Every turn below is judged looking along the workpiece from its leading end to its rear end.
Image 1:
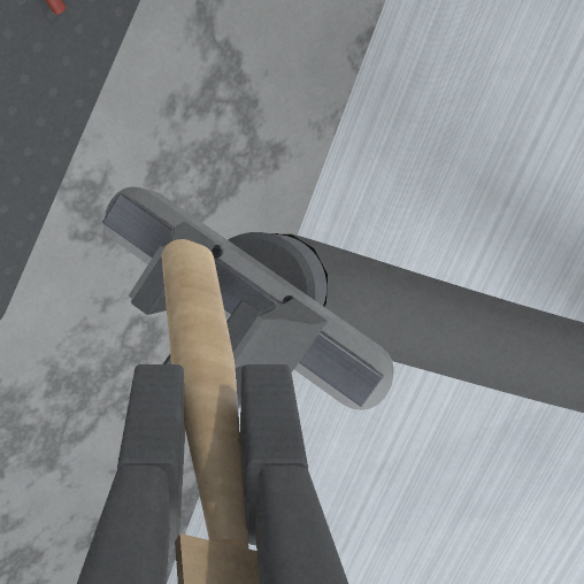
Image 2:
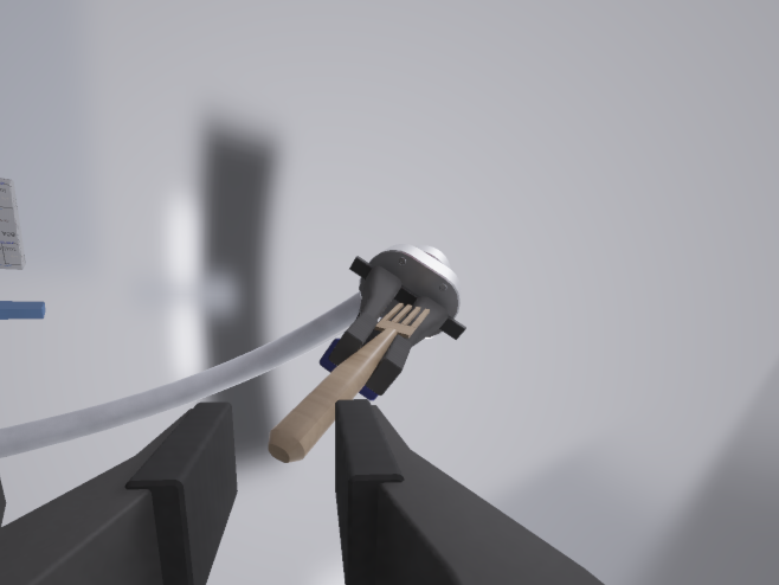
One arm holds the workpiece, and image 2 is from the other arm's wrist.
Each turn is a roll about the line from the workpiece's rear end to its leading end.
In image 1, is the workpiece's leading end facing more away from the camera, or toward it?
Away
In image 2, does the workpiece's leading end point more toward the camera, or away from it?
Toward
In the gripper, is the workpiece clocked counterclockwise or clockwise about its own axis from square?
Counterclockwise
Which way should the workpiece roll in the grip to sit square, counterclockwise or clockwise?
Clockwise
